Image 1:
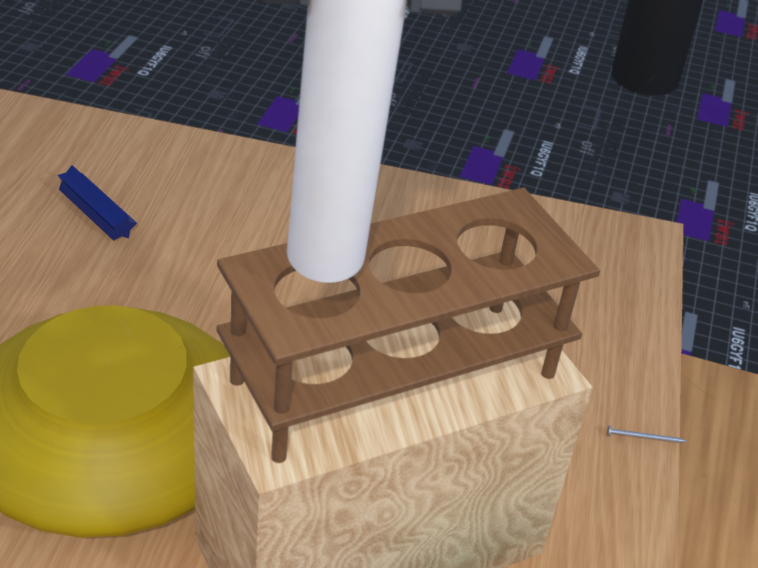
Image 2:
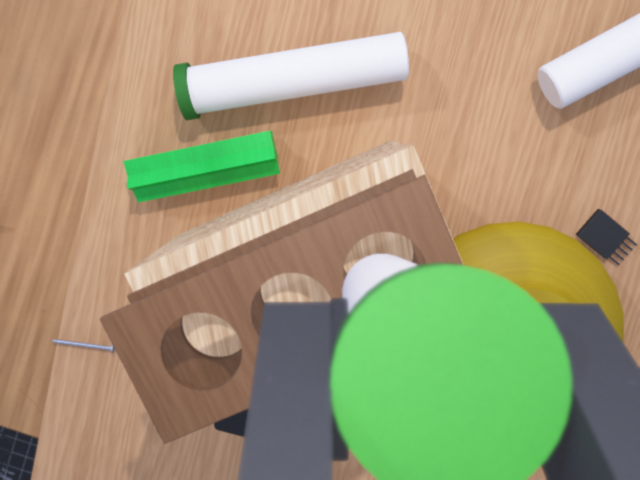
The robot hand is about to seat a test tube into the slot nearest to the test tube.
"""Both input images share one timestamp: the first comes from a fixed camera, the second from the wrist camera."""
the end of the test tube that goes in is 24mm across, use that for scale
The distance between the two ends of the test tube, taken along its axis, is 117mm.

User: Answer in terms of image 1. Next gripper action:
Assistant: Tilt the test tube's rear end 9 degrees farther from the camera, pivoting on its tip. Shift the test tube 1.7 mm left and 3.8 mm closer to the camera. Then slide it straight in.
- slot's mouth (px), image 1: (317, 288)
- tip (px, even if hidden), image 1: (325, 254)
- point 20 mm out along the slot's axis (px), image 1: (321, 238)
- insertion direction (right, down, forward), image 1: [-0.09, 0.75, 0.66]
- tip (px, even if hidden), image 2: (381, 292)
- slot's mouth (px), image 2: (384, 273)
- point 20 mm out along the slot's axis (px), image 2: (391, 288)
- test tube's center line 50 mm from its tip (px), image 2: (397, 313)
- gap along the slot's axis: 11.0 mm
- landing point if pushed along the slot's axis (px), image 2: (378, 284)
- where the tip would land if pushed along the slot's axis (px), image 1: (323, 281)
